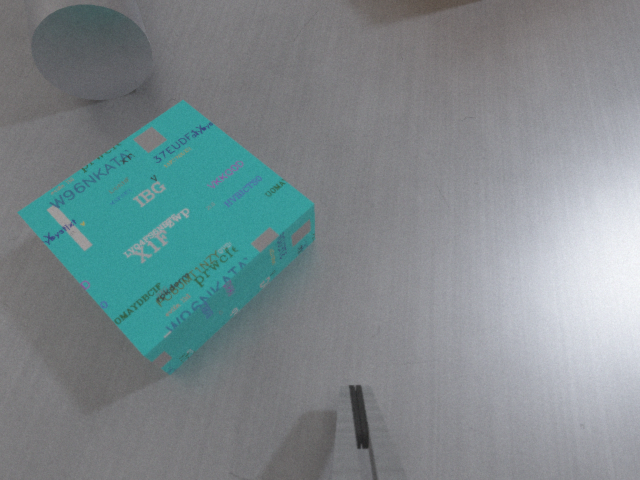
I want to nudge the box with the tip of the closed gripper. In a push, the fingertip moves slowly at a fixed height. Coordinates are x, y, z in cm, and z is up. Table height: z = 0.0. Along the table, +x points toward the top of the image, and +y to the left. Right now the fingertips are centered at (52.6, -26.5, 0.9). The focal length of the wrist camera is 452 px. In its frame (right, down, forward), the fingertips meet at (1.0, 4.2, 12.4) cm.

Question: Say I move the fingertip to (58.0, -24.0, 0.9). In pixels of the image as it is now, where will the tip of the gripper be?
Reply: (271, 222)

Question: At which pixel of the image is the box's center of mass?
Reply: (177, 227)

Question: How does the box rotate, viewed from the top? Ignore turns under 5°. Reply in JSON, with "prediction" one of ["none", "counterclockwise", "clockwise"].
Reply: {"prediction": "counterclockwise"}

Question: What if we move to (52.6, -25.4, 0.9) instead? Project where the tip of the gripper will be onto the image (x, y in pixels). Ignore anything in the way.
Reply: (313, 391)
